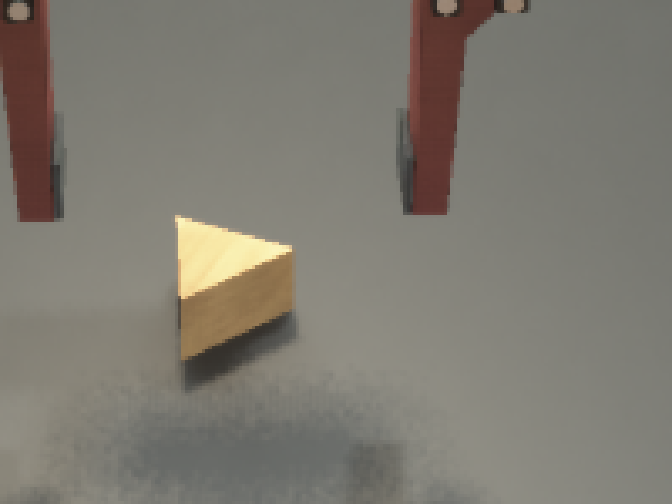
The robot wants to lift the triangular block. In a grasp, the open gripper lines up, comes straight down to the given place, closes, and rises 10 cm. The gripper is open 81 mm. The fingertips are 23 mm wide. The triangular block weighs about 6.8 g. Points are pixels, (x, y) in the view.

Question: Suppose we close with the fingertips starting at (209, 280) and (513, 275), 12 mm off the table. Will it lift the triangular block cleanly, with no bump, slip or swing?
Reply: No.
